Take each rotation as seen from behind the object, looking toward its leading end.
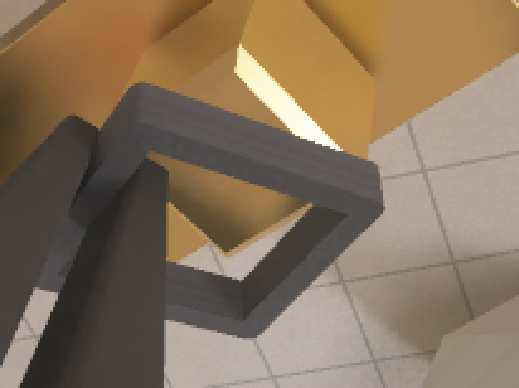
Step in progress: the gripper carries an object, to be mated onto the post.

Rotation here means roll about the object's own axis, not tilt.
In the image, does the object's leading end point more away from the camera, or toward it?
away
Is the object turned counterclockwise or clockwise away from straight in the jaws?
counterclockwise
